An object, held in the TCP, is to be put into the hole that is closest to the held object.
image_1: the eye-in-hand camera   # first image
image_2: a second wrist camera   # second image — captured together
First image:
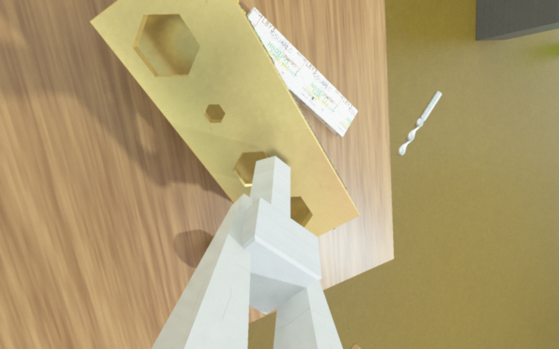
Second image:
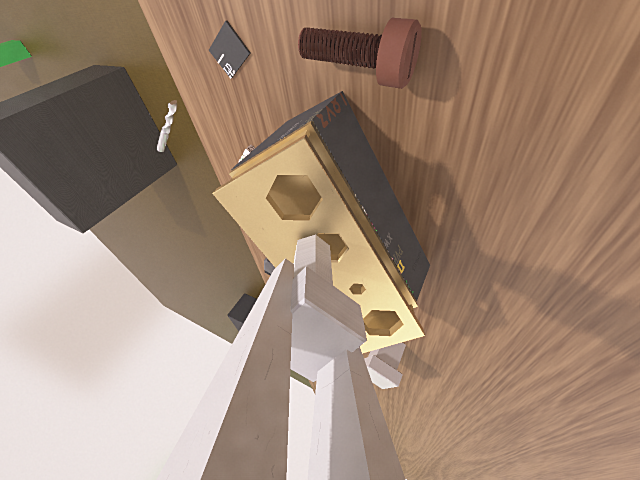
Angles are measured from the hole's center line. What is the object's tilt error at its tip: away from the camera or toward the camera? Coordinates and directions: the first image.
The tip is off by 7° toward the camera.
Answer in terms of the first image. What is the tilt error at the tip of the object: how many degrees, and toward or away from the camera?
7° toward the camera
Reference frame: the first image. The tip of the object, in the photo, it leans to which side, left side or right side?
right
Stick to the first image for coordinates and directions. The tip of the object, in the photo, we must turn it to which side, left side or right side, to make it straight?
left
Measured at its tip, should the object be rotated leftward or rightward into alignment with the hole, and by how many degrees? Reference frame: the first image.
Leftward, 5°
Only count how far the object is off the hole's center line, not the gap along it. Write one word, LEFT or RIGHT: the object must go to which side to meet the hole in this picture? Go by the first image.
LEFT
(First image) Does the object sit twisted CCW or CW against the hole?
It sits twisted 18° CCW.
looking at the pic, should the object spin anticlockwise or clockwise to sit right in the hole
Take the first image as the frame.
clockwise
